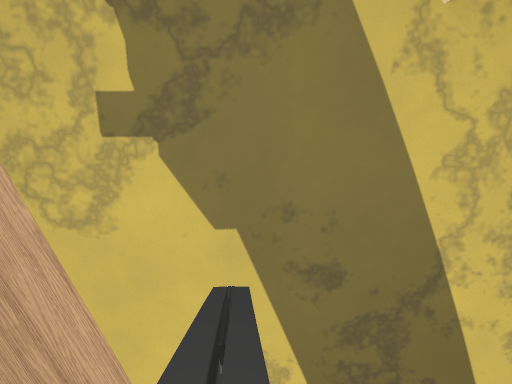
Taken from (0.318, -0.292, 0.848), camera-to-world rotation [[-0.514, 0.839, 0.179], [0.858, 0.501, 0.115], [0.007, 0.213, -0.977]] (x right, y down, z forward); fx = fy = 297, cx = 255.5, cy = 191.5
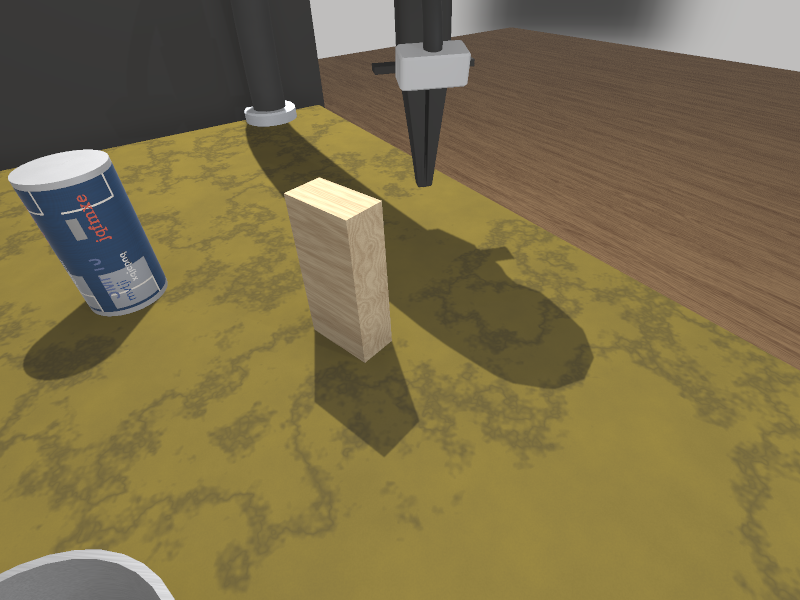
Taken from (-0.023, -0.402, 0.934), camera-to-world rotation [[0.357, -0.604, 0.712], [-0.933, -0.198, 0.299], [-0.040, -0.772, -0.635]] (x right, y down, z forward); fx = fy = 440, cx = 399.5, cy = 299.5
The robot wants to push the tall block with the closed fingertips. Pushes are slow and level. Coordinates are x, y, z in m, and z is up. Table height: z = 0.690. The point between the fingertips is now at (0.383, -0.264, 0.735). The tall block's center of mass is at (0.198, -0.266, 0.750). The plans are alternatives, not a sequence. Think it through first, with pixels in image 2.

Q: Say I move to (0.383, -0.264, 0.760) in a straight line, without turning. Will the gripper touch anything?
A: Path of the gripper's tip: (423, 184) to (423, 162)
Height above the table: 0.045 m to 0.070 m
Nothing is in the way.
Answer: No

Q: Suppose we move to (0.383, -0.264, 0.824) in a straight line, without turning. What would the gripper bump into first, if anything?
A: Path of the gripper's tip: (423, 184) to (423, 93)
Height above the table: 0.045 m to 0.134 m
Nothing is in the way.
Answer: Nothing
